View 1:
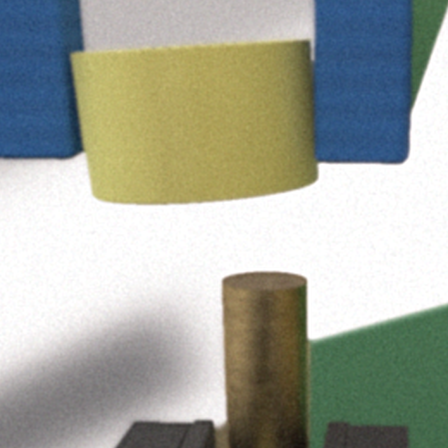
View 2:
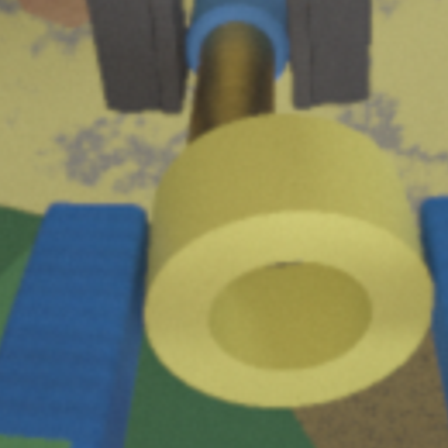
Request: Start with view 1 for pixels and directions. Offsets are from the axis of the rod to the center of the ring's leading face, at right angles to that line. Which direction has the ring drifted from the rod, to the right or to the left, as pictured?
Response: It has drifted to the left.

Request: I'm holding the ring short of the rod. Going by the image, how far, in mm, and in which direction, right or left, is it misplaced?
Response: 5.3 mm, left

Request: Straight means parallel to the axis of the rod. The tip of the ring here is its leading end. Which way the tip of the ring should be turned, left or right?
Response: It should be turned to the left.

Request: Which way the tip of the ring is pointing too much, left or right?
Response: It points too much to the right.

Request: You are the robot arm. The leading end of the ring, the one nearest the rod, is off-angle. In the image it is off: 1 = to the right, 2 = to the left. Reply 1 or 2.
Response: 1

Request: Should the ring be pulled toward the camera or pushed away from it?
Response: pushed

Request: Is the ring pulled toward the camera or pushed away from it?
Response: pulled

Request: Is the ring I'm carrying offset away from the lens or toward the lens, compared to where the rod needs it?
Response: It's offset toward the lens.
